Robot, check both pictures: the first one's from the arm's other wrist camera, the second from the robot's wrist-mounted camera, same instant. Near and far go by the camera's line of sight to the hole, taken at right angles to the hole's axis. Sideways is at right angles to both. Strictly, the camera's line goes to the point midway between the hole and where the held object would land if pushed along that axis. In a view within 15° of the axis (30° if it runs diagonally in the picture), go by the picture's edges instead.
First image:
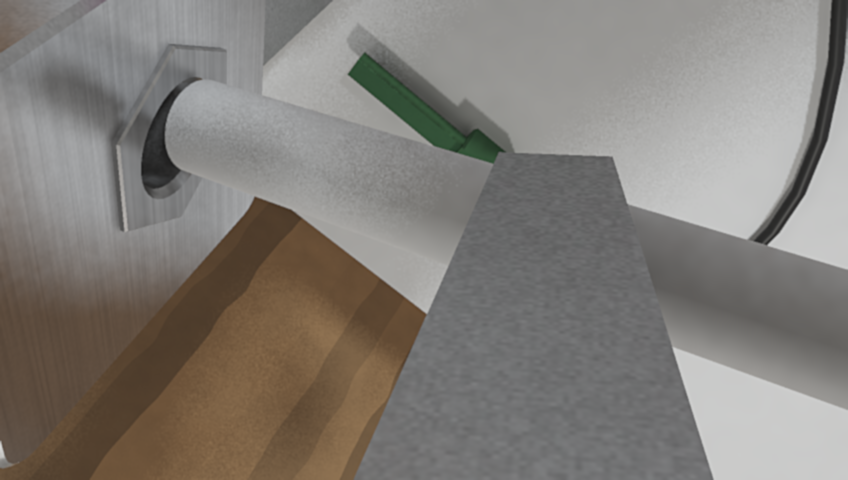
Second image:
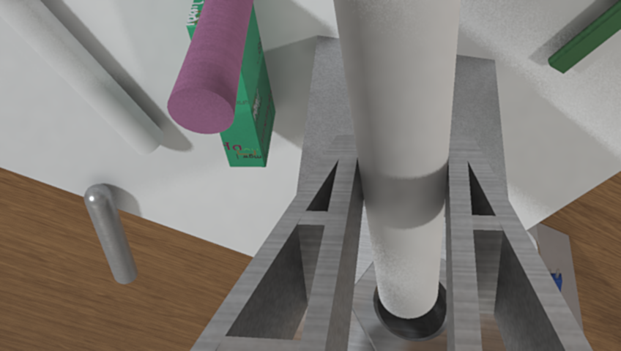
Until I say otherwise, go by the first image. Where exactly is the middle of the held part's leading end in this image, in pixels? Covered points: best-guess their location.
(200, 126)

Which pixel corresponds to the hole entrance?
(178, 138)

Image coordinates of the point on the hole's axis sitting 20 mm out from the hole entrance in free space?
(276, 177)

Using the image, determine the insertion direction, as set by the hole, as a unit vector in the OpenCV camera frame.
[-0.91, -0.36, 0.18]

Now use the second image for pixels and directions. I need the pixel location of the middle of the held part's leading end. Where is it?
(408, 289)

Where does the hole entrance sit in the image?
(412, 303)

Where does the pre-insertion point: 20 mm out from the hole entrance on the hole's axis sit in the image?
(428, 270)

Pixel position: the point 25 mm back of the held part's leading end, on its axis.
(406, 258)

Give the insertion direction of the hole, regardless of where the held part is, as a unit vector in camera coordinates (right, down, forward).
[-0.10, 0.60, 0.79]

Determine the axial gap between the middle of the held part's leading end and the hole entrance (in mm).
2.5

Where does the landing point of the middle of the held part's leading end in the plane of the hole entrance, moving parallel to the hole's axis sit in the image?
(406, 293)

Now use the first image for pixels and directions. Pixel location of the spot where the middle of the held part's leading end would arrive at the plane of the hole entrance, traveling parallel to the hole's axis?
(188, 121)

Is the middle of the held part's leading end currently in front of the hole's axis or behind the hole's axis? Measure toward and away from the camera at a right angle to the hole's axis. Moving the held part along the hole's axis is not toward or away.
behind

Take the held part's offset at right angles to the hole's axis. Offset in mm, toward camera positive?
-0.9 mm

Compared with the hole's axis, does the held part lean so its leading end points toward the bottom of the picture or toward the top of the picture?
down

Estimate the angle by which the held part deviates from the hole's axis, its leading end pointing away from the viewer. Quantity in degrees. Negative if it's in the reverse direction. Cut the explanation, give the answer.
16

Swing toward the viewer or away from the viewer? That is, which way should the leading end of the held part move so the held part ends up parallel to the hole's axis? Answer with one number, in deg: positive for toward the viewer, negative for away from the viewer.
16
